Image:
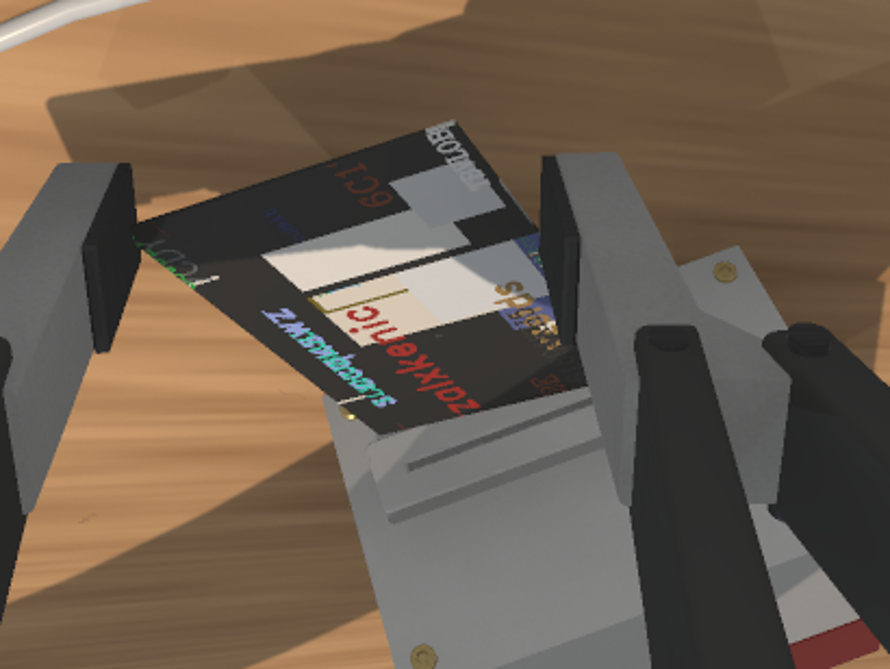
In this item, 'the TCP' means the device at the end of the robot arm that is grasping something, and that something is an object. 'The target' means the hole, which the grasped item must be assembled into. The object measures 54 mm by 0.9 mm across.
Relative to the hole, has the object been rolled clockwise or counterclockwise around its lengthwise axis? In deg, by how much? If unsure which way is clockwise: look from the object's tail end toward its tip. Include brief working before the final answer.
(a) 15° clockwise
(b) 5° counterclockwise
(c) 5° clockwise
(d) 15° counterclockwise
Across its tip, its midline runs from (386, 432) to (639, 372)
Matched to the hole, that would run from (391, 463) to (628, 341)
So it's rolled about 15° clockwise
=> a

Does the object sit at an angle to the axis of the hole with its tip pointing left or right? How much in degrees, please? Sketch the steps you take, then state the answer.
Tip at (508, 403)
50 mm back along its center line: (391, 289)
If it were straight, that would be at (462, 257)
The difference has a component of 77.6 px left
At about 6.24 px/mm, that's 77.6 / 6.24 = 12.4 mm
Its tail end leans asin(12.4 / 50) = 14° that way, so its tip points right
=> 14° right

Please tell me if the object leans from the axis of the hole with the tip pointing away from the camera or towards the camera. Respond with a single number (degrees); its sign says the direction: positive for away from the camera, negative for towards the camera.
1

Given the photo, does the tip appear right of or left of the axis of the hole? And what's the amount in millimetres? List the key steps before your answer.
Tip at (508, 403), hole at (538, 418)
Gap along the axis ≈ 11.1 mm
Pushed straight in, it lands at (516, 430)
Its miss has a component of 24.6 px left
Scale that way ≈ 5.13 px/mm
Offset = 24.6 / 5.13 = 4.8 mm
=> 4.8 mm left

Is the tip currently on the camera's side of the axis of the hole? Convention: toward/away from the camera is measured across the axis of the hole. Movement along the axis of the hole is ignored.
yes

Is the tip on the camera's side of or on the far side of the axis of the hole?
camera's side
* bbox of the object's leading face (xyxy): [386, 370, 639, 434]
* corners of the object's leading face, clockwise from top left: (386, 430), (638, 370), (639, 374), (386, 434)
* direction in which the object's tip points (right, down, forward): [0.46, 0.54, 0.70]
